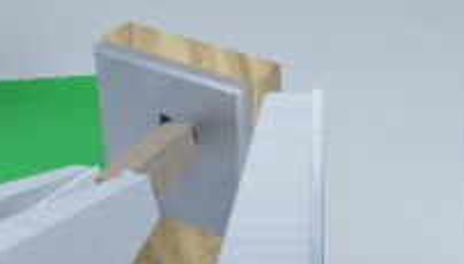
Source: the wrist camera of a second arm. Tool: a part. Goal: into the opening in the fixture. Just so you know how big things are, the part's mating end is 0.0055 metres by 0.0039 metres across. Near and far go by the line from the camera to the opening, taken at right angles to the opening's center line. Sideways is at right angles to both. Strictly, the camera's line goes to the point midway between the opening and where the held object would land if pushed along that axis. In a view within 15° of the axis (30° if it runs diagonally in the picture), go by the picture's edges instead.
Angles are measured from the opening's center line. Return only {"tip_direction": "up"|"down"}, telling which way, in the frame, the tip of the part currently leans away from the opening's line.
{"tip_direction": "up"}
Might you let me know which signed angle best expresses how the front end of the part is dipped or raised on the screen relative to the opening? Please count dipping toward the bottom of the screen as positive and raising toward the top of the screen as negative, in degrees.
-4°
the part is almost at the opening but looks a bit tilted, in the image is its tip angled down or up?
its tip is angled up.
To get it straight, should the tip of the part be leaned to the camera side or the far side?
Lean it 4° to the camera side.
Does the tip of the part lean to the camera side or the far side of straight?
It leans to the far side, by 4°.
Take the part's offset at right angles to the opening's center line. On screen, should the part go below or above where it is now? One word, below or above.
above
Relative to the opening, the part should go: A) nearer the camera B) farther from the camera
B
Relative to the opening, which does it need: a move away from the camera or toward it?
away
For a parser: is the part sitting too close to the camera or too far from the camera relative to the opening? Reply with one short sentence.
It is too close to the camera.
